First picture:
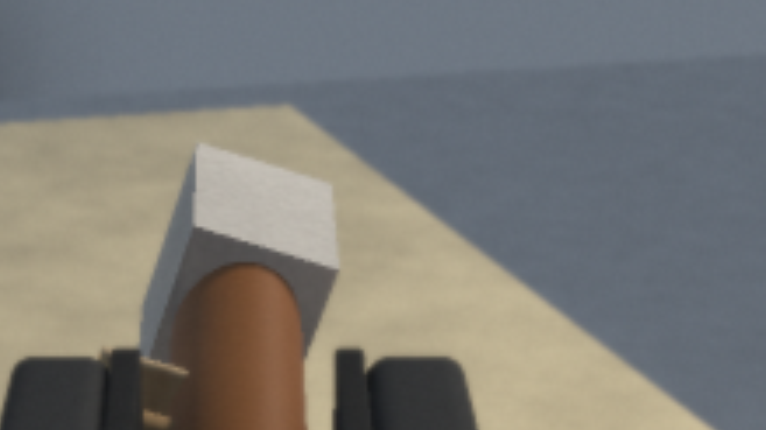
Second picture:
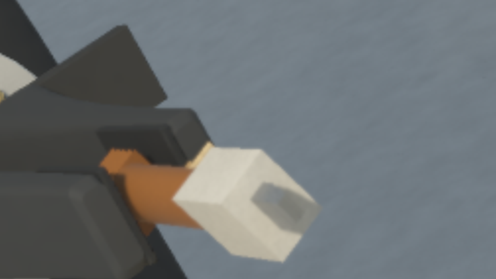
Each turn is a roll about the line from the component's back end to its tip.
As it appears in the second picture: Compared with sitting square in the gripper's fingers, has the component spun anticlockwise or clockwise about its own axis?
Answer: anticlockwise
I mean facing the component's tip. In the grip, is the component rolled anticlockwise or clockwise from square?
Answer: anticlockwise
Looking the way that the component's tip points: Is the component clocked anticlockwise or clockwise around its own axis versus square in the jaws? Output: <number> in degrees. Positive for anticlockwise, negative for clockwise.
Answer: -18
